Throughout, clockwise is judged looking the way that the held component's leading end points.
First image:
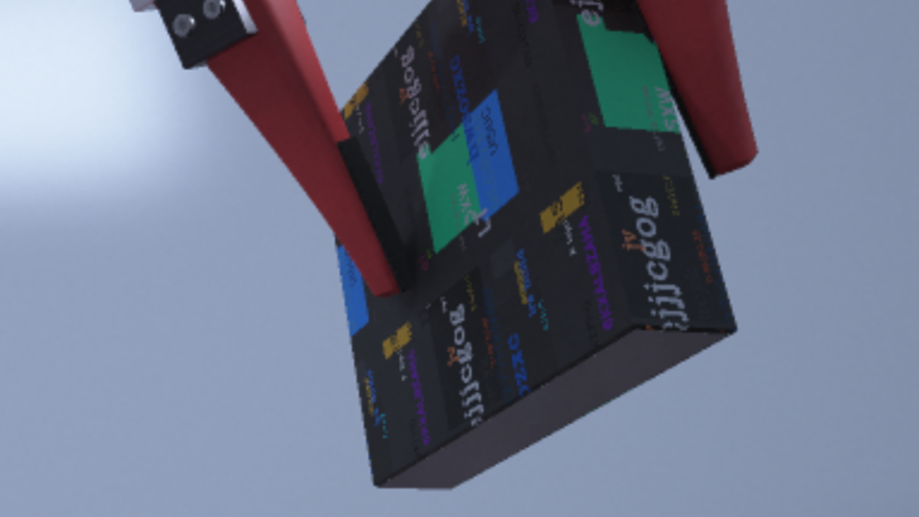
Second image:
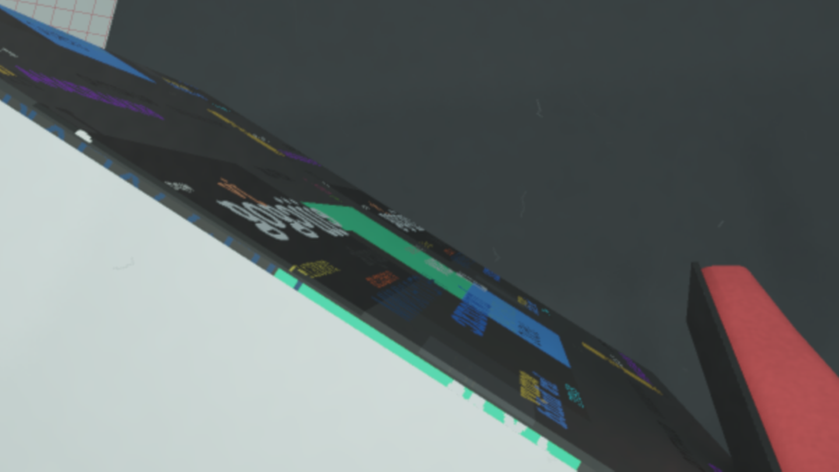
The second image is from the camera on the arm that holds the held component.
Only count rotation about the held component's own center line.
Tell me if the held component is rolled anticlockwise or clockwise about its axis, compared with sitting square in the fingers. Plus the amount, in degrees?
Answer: clockwise, 31.5 degrees

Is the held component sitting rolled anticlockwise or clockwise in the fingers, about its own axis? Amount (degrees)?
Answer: clockwise, 31.5 degrees
